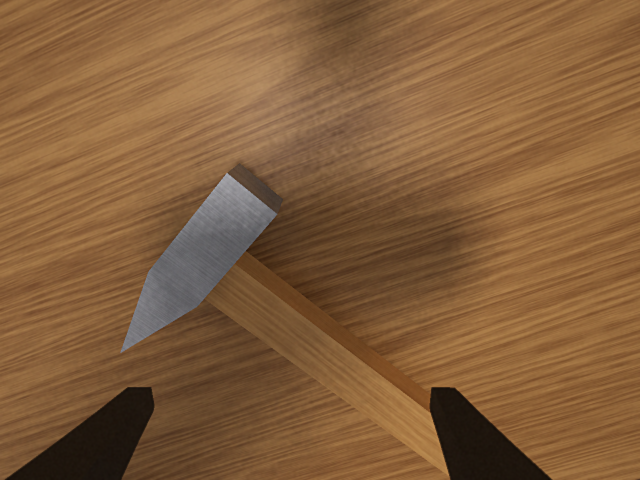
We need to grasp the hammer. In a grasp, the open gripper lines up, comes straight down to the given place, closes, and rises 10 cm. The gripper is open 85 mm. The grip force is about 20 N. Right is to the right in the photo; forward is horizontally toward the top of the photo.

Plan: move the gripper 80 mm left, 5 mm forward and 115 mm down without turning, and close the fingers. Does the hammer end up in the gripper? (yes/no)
no

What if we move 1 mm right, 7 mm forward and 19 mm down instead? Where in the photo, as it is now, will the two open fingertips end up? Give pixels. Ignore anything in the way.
(175, 340) and (421, 340)

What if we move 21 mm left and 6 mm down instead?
(93, 384) and (358, 384)

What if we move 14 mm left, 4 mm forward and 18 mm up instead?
(73, 430) and (396, 431)

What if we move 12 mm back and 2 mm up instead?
(156, 433) and (428, 433)
